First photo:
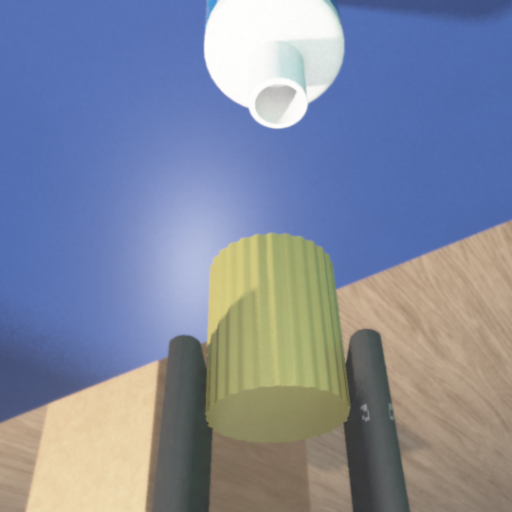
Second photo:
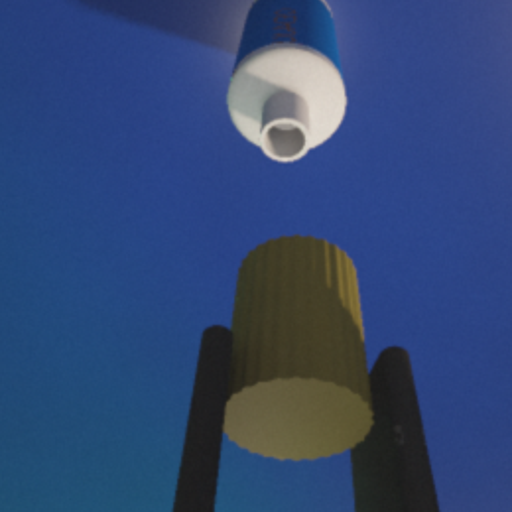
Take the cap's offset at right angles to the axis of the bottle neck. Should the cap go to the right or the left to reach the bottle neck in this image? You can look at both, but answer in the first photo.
The right
